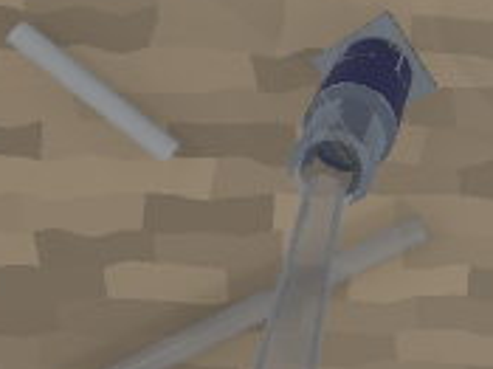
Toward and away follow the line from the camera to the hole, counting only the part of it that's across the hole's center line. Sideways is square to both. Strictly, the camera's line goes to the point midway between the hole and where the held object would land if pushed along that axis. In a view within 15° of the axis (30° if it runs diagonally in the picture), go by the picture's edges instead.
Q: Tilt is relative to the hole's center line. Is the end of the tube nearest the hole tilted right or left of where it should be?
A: left
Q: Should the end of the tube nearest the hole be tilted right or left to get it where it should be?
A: right
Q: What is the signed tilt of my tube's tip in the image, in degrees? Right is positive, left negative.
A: -4°
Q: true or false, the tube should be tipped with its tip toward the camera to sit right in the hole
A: true
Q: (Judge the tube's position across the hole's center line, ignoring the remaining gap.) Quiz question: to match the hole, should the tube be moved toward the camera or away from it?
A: Toward it
